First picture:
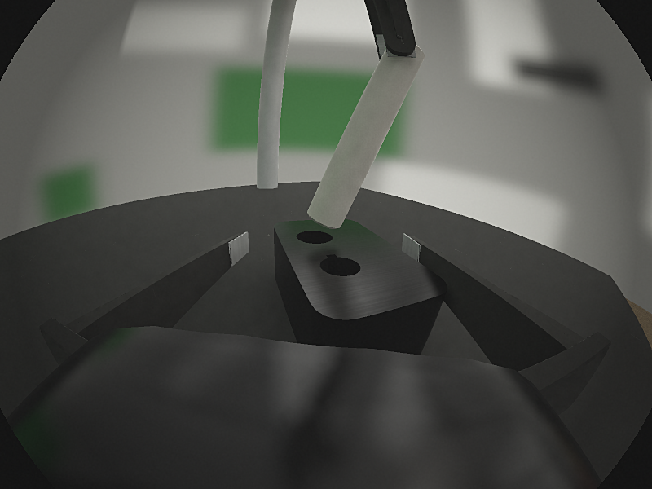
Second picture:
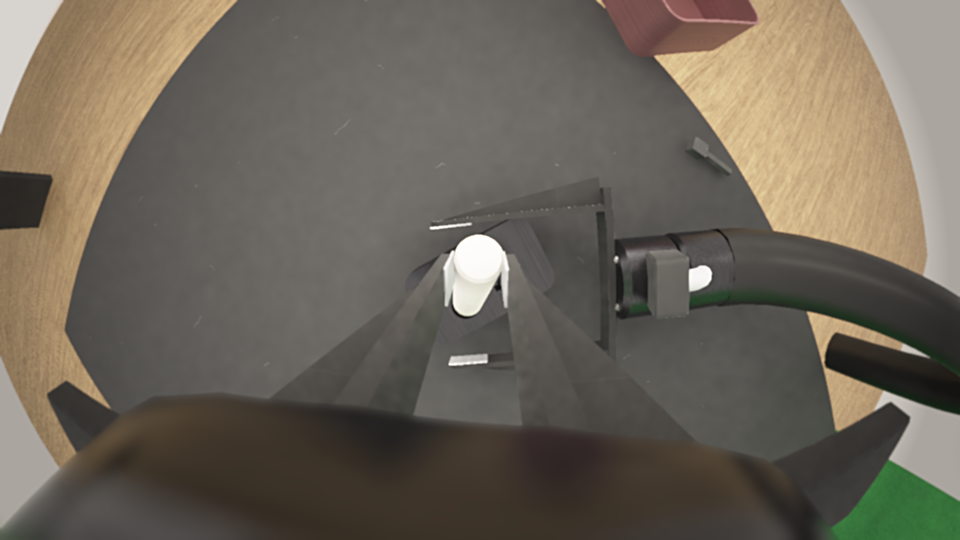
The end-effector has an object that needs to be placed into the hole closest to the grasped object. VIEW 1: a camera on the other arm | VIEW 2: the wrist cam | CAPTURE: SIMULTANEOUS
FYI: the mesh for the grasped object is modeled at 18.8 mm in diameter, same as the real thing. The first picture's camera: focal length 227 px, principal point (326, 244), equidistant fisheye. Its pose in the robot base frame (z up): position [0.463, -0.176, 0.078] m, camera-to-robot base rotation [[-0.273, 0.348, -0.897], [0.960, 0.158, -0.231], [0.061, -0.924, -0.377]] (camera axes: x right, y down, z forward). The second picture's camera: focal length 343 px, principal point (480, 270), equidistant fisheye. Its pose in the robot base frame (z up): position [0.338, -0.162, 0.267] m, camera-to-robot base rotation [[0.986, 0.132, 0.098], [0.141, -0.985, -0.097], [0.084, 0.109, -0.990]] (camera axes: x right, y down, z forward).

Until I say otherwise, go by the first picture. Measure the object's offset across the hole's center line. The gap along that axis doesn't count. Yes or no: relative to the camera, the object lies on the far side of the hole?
No

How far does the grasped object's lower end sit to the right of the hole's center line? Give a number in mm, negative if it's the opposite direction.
+4.1

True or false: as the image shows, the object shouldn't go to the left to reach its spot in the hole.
False

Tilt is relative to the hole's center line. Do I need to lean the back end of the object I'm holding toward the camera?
No.

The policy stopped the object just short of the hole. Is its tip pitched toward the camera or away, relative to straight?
Its tip is pitched away from the camera.
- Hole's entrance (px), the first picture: (314, 236)
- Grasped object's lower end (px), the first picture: (323, 220)
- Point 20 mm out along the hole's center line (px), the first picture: (316, 199)
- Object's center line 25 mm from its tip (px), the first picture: (344, 176)
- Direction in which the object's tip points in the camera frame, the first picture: [-0.41, 0.83, 0.39]
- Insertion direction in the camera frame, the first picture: [-0.06, 0.92, 0.38]
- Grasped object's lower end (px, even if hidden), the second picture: (467, 301)
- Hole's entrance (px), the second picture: (465, 305)
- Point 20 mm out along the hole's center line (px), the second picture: (466, 311)
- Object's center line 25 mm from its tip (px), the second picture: (469, 295)
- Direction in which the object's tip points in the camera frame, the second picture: [-0.08, 0.25, 0.96]
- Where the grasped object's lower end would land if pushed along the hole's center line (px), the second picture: (466, 299)
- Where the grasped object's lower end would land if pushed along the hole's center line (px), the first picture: (322, 238)
